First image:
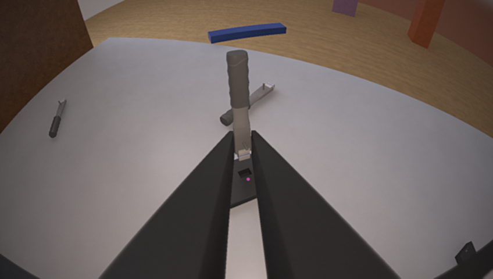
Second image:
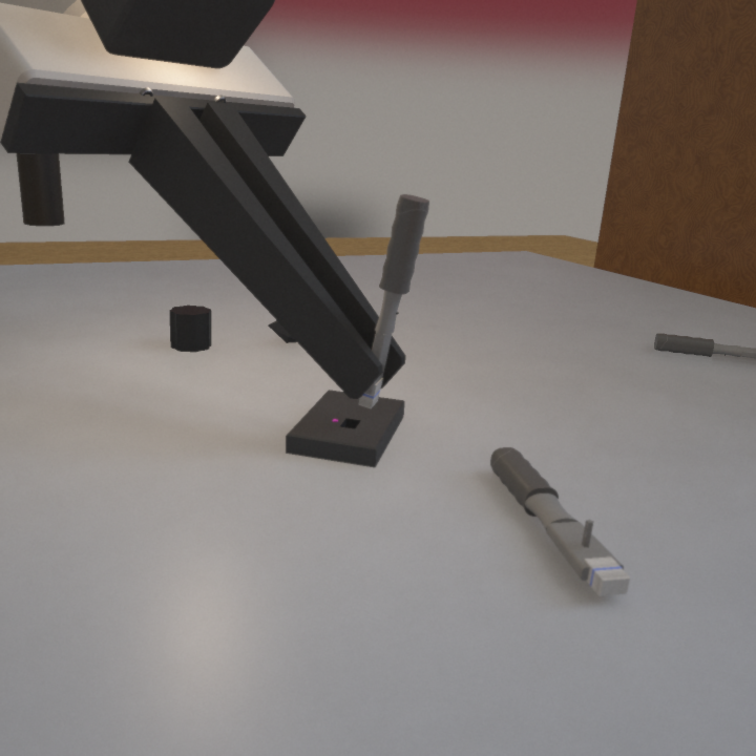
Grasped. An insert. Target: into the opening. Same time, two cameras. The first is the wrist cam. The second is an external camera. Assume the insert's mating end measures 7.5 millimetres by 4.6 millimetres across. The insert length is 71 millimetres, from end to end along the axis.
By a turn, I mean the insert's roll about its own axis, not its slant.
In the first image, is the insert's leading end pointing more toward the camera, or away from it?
away
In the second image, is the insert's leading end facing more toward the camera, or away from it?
away
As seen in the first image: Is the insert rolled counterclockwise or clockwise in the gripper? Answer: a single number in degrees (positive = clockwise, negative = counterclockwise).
-18
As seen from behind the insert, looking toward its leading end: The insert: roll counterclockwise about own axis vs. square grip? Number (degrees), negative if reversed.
+18
